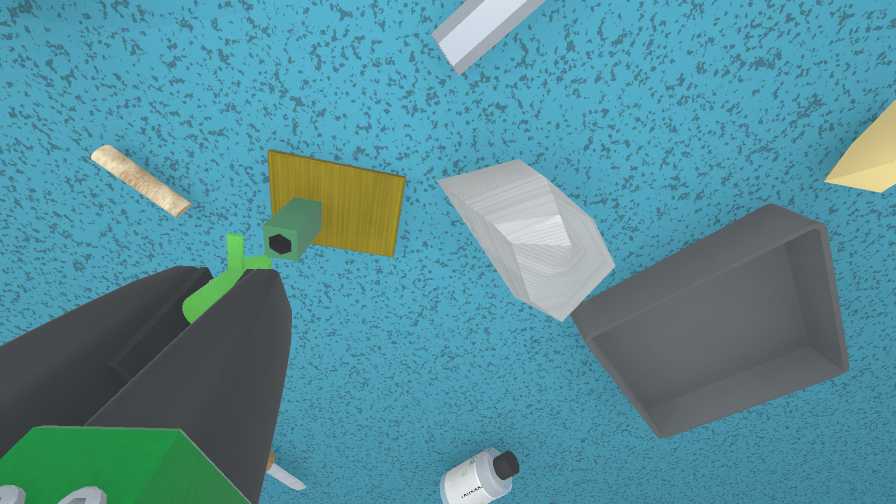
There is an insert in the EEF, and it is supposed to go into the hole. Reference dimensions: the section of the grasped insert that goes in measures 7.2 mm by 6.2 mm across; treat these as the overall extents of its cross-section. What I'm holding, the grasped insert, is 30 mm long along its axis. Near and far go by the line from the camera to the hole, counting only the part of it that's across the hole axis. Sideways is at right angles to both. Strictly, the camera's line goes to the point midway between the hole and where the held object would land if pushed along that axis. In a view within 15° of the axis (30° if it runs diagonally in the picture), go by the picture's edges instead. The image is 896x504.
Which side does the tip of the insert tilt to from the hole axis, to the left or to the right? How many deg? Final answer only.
5° right
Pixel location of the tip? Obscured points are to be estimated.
(265, 261)
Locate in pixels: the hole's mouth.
(280, 244)
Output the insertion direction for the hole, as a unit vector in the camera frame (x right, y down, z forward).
[-0.02, -0.51, 0.86]
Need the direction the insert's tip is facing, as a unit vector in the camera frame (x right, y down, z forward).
[-0.04, -0.37, 0.93]
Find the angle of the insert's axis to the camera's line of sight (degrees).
35
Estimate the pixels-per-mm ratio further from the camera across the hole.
2.3
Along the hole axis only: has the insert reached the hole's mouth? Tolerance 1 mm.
No
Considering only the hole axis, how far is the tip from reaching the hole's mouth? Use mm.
11.5 mm
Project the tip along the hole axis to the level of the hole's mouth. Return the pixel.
(280, 244)
